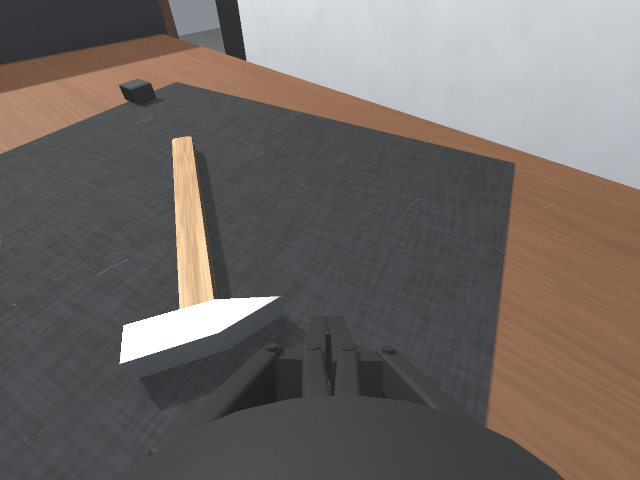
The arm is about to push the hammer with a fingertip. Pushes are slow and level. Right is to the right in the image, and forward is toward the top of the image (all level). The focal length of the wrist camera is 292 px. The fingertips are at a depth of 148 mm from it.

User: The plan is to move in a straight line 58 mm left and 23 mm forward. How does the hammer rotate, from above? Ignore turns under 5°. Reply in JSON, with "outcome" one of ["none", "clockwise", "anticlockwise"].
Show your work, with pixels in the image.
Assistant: The push goes from [326, 335] to [222, 296].
In the image, it goes mostly left.
The center of mass is at [195, 306]. Projected to the push's height, it's at [191, 300].
The push's line passes above the center of mass.
Pushing left, above the center of mass, turns it counterclockwise.
Answer: {"outcome": "anticlockwise"}
